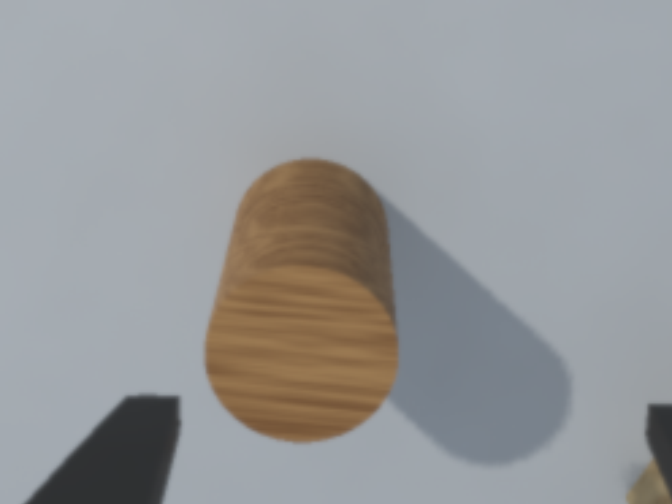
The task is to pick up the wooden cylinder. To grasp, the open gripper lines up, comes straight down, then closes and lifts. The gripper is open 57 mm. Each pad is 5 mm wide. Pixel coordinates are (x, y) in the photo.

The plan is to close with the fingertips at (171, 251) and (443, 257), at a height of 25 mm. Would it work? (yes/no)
yes
